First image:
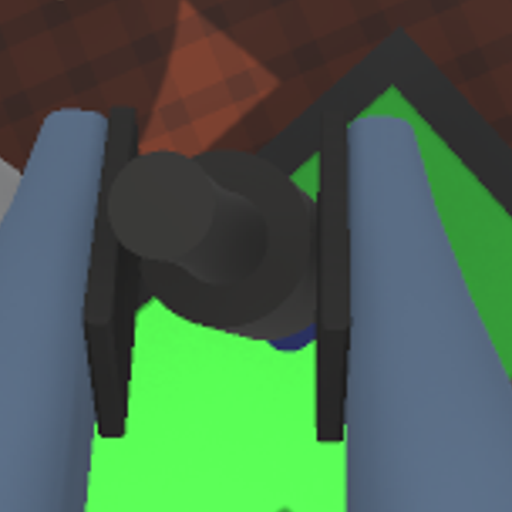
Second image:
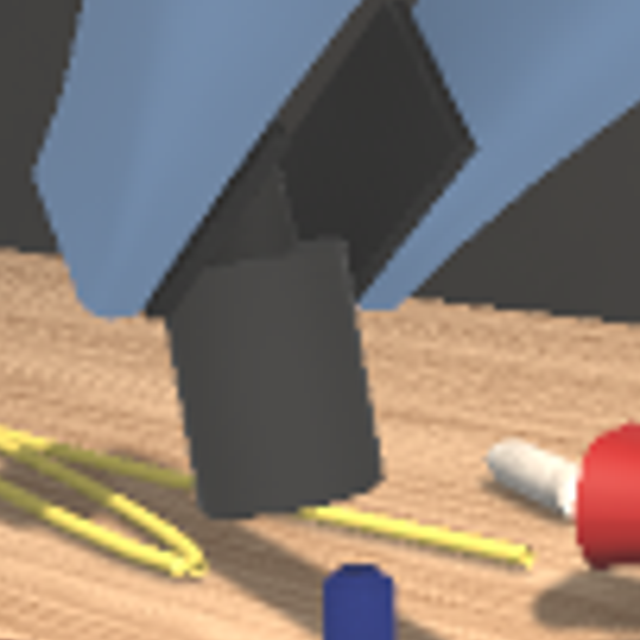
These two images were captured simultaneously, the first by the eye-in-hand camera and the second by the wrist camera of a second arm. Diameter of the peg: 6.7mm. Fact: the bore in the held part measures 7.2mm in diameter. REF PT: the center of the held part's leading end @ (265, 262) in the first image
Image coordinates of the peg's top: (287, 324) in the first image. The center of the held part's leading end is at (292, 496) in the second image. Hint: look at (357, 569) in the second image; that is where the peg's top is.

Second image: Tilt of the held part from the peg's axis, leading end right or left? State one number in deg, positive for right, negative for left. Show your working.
Leading end at (292, 496)
20 mm back along its center line: (255, 285)
If it were straight, that would be at (282, 283)
The difference has a component of 27.8 px left
At about 10.87 px/mm, that's 27.8 / 10.87 = 2.6 mm
Its back end leans asin(2.6 / 20) = 7° that way, so its leading end points right
Final answer: 7
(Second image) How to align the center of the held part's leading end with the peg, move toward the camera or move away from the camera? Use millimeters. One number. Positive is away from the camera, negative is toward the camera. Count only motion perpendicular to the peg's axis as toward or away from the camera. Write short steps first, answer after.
Leading end at (292, 496), peg at (357, 569)
Gap along the axis ≈ 6.0 mm
Pushed straight on, it lands at (295, 558)
Its miss has a component of 13.7 px away from the camera
Scale that way ≈ 2.78 px/mm
Offset = 13.7 / 2.78 = 4.9 mm
Final answer: -4.9
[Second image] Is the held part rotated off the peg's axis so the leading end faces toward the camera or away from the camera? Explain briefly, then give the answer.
If it were straight, the held part would be seen about 77° from end-on
It's seen about 80° from end-on
Its back end leans 80 - 77 = 3° away from the camera, so its leading end points toward the camera
Final answer: toward
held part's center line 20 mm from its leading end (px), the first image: (228, 241)
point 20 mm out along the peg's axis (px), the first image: (268, 334)
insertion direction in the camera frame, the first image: [0.07, 0.13, 0.99]
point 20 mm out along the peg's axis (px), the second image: (348, 354)
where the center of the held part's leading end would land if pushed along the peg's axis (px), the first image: (271, 261)
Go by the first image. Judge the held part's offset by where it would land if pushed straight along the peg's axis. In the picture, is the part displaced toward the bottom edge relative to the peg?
No
